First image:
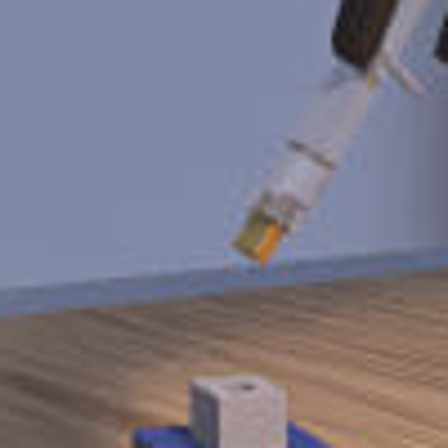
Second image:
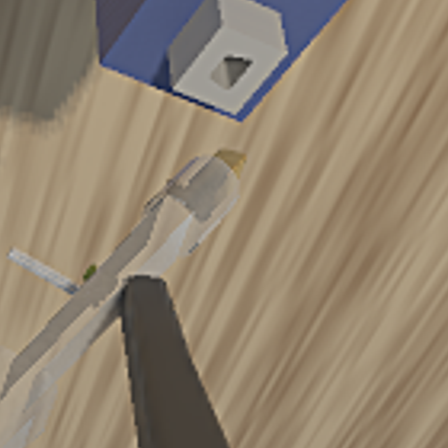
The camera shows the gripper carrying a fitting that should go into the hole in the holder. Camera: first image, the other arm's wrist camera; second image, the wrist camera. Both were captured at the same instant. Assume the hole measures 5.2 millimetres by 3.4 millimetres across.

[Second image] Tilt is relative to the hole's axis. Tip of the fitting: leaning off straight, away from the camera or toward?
Away
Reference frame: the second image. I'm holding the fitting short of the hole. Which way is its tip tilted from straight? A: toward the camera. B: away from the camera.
B
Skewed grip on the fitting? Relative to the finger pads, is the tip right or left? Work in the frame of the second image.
right
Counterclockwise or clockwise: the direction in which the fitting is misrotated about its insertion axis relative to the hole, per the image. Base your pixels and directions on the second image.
counterclockwise
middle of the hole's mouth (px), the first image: [238, 386]
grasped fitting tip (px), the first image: [250, 256]
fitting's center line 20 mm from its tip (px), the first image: [332, 118]
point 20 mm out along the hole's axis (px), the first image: [237, 226]
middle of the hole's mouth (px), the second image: [229, 71]
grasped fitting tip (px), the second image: [228, 166]
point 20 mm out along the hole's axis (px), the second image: [248, 193]
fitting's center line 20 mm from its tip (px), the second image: [147, 251]
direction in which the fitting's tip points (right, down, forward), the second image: [0.51, -0.46, 0.73]
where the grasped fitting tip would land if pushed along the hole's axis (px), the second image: [214, 68]
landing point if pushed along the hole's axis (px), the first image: [250, 384]
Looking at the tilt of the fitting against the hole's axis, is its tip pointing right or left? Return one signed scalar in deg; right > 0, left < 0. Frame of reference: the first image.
-31
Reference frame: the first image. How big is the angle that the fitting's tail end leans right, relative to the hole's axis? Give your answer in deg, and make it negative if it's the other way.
31
